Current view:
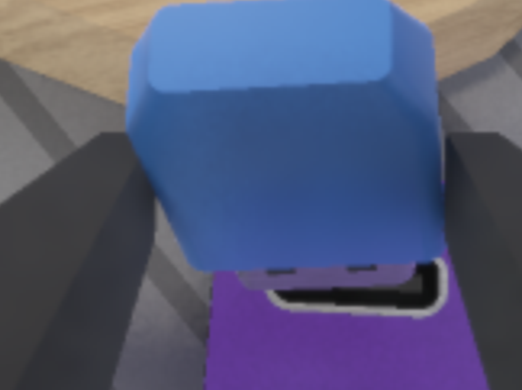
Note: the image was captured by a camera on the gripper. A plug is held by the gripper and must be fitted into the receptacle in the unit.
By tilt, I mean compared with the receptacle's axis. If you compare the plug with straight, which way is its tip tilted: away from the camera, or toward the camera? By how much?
Toward the camera, 5 degrees

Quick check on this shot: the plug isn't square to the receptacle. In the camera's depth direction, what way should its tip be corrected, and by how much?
Away from the camera, 5°

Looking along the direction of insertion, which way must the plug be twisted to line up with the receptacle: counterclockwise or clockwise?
clockwise

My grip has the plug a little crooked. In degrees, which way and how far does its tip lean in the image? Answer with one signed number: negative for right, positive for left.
-7°

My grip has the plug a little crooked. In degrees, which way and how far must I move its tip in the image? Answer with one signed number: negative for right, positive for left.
7°

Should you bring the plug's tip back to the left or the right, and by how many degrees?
The left, 7°

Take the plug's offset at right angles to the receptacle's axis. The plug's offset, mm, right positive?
-3 mm

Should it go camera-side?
No.

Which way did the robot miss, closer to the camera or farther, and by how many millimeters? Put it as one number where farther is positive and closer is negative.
-2 mm

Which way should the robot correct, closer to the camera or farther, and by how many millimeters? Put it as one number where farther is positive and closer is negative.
+2 mm
